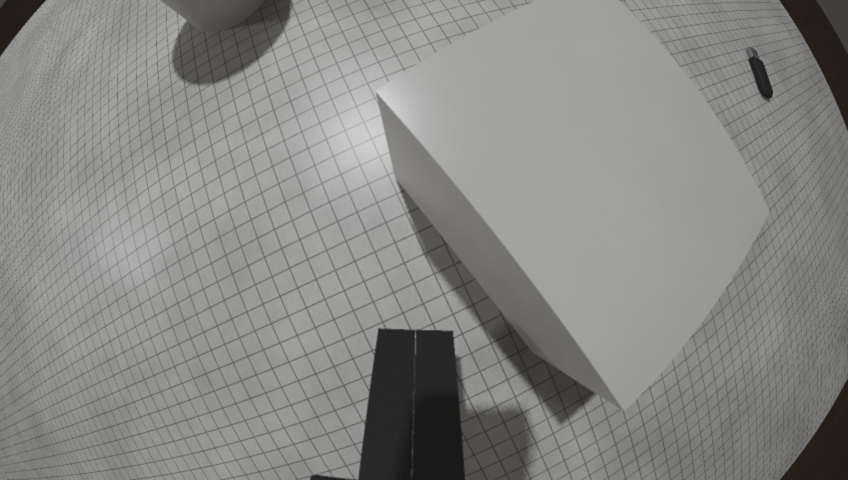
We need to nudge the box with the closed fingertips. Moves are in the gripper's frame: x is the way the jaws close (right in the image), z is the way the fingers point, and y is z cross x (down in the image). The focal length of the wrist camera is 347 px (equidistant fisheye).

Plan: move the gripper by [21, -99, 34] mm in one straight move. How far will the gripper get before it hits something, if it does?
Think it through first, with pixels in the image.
Path of the gripper's tip: [415, 348] to [490, 41]
Height above the table: 31 mm to 61 mm
After 28 mm, a finger hits the box at [475, 249].
Answer: About 28 mm

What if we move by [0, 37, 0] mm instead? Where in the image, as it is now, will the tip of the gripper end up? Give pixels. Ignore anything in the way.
[413, 405]

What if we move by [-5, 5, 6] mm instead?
[402, 344]
